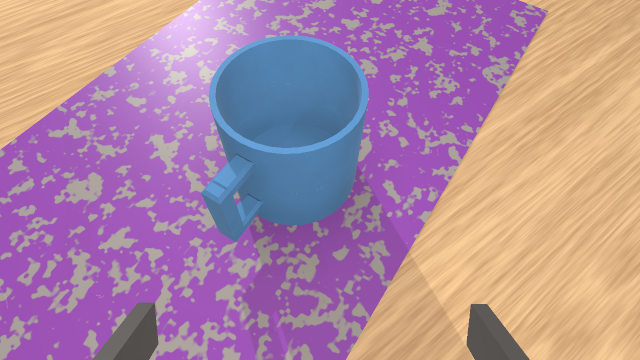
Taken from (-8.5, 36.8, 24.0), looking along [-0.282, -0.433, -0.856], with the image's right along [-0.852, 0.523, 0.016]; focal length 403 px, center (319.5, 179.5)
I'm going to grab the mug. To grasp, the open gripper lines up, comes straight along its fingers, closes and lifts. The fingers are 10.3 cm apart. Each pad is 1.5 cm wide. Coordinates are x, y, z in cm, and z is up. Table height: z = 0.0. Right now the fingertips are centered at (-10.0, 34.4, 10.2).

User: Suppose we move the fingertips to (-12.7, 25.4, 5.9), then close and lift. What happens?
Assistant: It's held firmly, and lifts cleanly.

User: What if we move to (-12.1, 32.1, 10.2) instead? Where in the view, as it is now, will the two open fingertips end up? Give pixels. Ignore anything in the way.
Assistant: (190, 236) and (468, 238)
